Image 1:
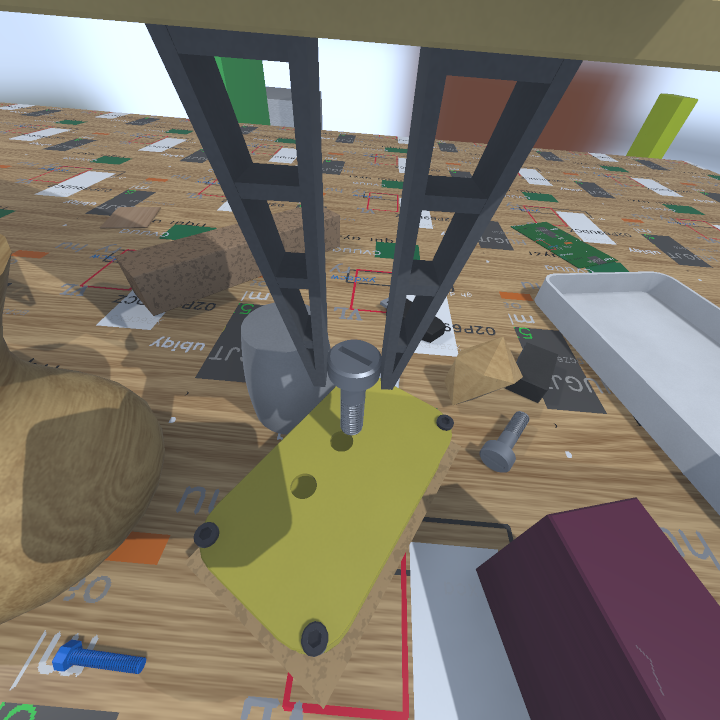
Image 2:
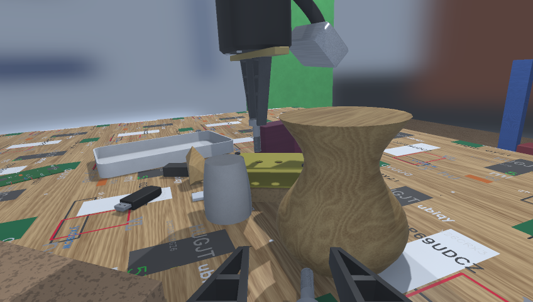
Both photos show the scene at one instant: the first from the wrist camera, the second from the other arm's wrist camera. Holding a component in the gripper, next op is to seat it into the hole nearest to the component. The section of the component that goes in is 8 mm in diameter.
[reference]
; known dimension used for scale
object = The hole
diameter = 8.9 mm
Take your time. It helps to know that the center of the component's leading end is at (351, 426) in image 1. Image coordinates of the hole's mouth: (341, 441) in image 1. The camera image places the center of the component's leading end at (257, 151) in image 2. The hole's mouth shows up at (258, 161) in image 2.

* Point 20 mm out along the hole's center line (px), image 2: (258, 143)
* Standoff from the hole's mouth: 11 mm
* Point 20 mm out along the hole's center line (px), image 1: (341, 409)
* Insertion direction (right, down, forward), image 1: [-0.06, 0.69, 0.72]

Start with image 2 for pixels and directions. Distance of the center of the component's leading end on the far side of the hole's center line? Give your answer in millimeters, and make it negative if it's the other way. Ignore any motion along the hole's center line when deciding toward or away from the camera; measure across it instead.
3

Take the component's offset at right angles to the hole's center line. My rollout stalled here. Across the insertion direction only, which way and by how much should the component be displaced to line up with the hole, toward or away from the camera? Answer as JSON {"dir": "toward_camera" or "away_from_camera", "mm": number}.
{"dir": "toward_camera", "mm": 3}
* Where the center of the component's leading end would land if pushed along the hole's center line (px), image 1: (350, 442)
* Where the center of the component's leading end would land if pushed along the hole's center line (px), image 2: (258, 160)
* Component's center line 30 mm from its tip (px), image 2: (256, 123)
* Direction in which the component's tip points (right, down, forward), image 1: [-0.06, 0.69, 0.72]
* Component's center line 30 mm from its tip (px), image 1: (354, 368)

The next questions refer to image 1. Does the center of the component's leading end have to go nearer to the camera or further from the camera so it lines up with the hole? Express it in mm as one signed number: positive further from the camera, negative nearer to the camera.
1
